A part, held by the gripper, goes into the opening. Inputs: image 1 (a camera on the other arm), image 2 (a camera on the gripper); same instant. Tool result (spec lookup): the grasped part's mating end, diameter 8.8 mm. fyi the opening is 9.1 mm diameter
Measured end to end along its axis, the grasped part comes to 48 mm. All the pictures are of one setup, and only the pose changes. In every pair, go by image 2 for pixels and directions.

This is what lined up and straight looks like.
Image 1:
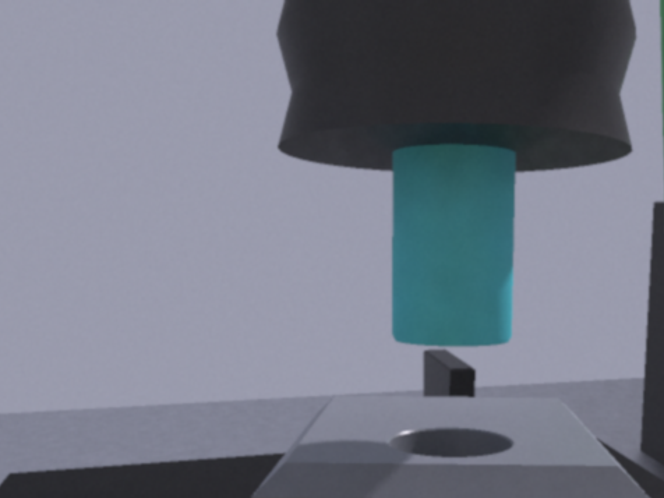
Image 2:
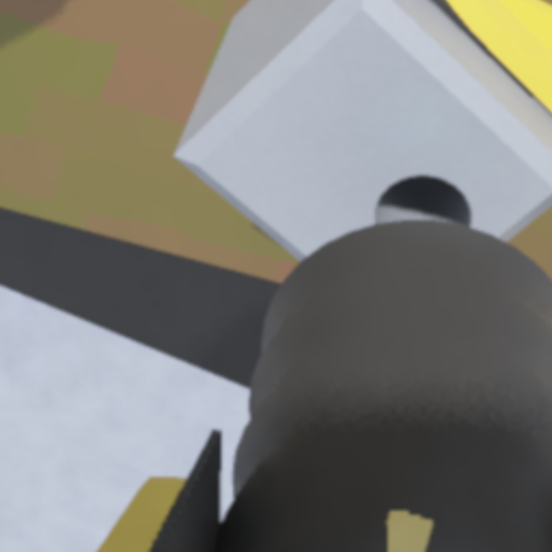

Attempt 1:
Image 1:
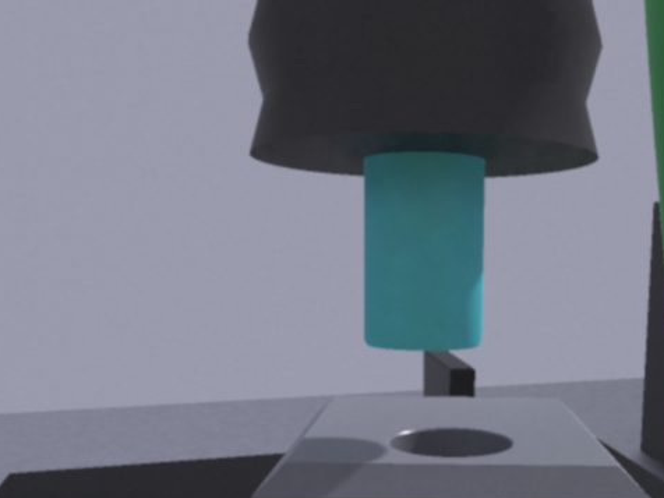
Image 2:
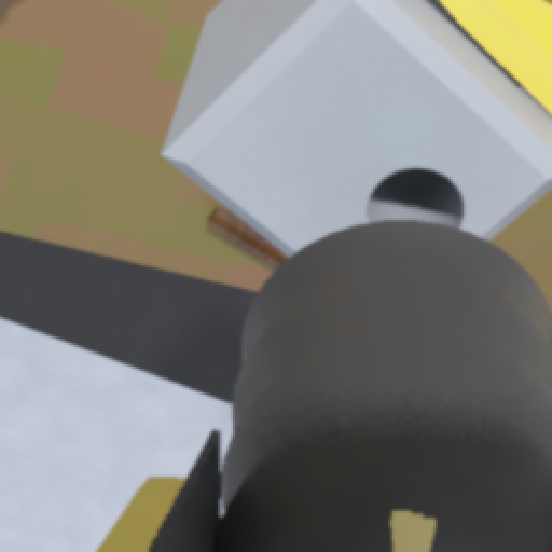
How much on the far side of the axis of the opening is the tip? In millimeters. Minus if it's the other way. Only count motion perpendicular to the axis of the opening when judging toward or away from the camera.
0.9
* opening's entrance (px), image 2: [415, 211]
